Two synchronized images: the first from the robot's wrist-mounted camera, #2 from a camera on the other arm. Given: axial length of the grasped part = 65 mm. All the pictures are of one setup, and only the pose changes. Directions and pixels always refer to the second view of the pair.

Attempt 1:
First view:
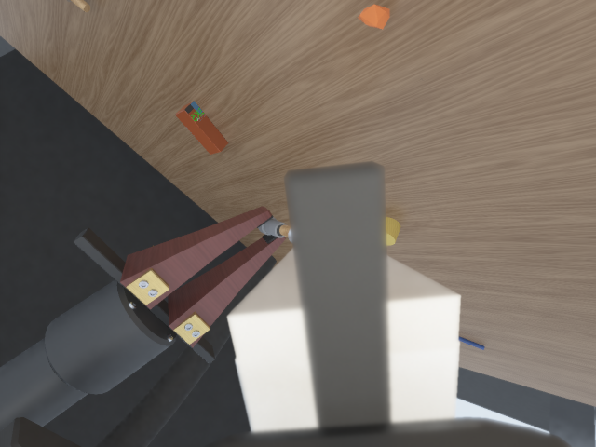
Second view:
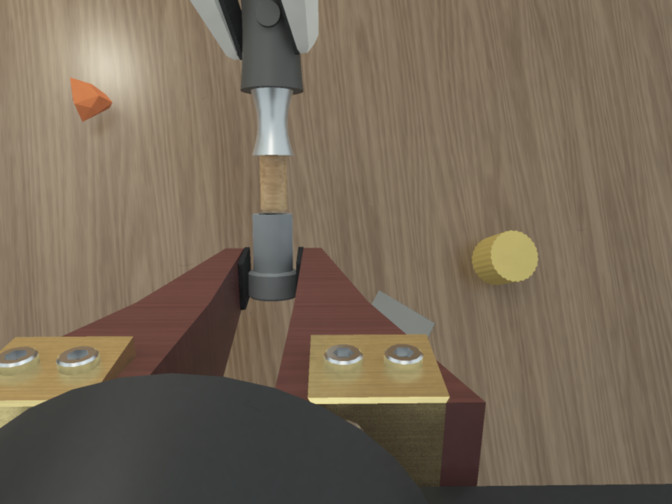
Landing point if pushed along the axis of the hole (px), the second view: [274, 213]

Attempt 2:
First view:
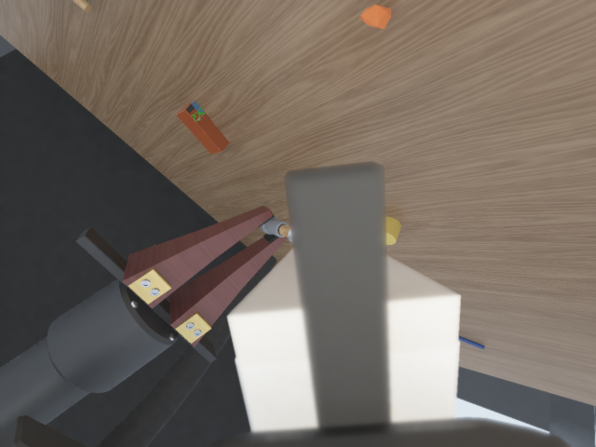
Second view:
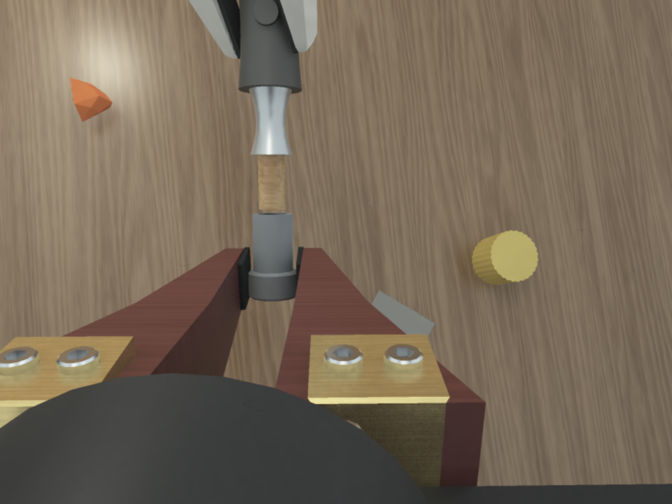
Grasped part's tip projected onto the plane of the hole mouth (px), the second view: [272, 213]

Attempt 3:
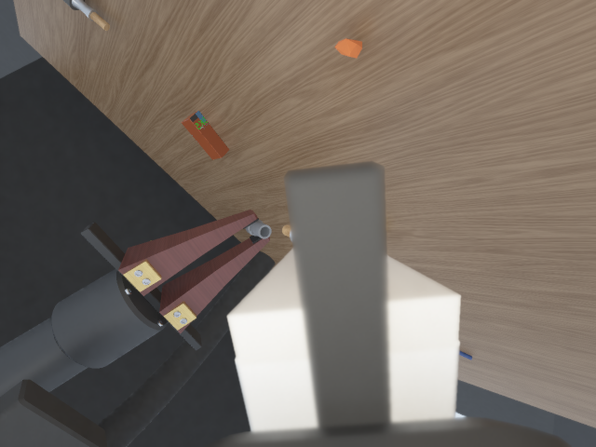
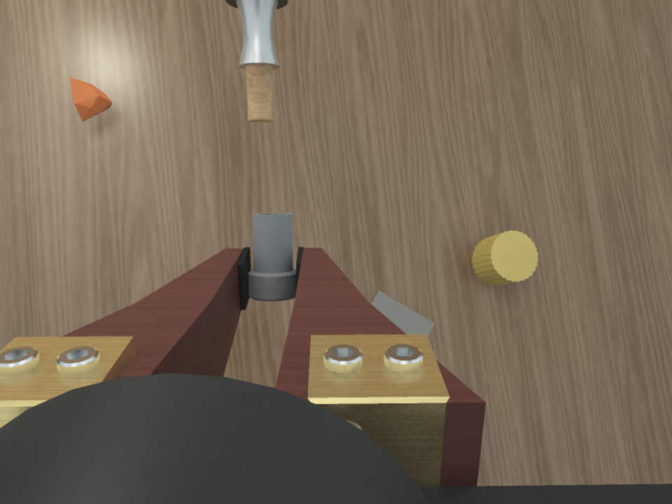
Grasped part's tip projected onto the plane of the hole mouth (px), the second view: [262, 212]

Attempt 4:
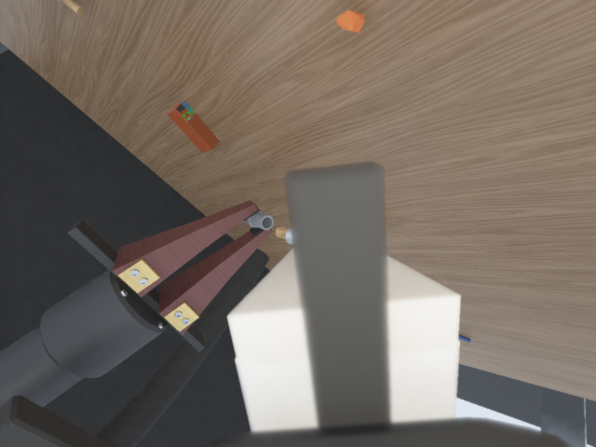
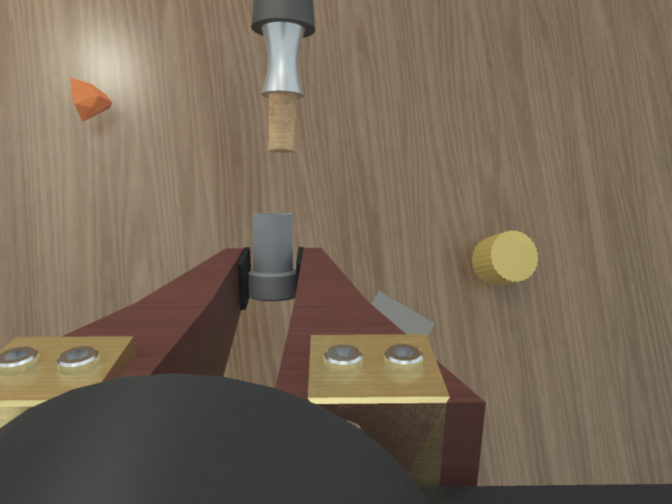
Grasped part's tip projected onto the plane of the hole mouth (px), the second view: [282, 214]

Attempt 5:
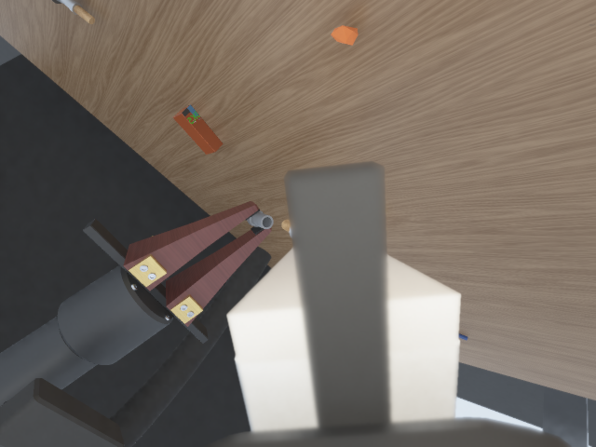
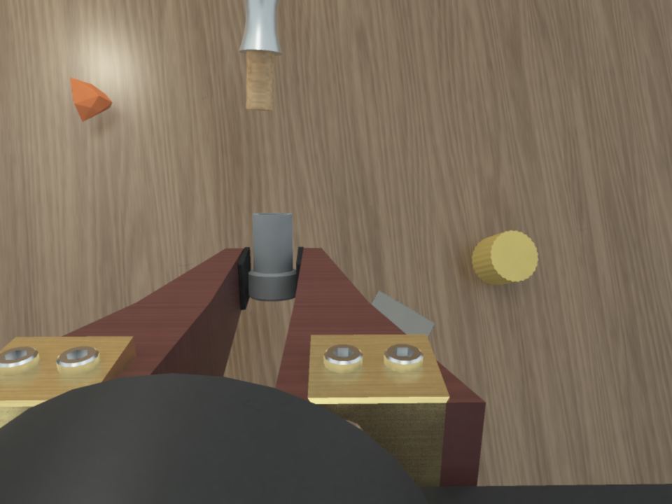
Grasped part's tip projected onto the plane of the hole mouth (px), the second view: [261, 213]

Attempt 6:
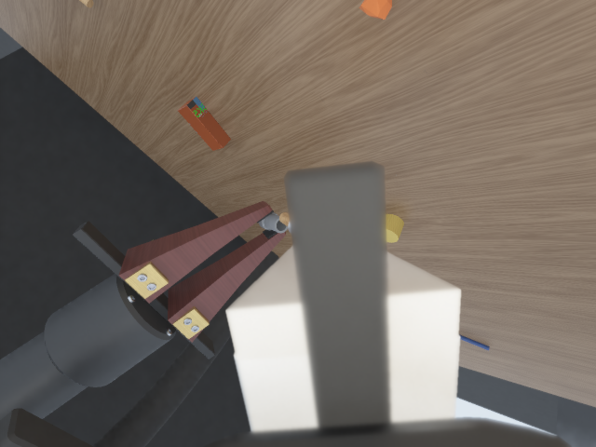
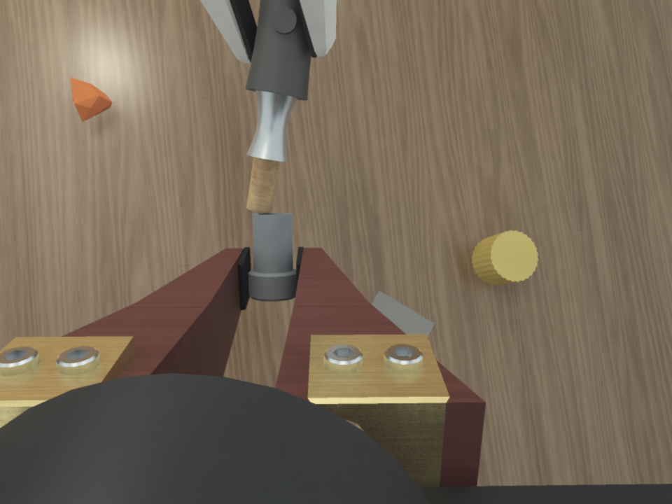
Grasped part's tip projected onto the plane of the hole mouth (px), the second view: [259, 213]
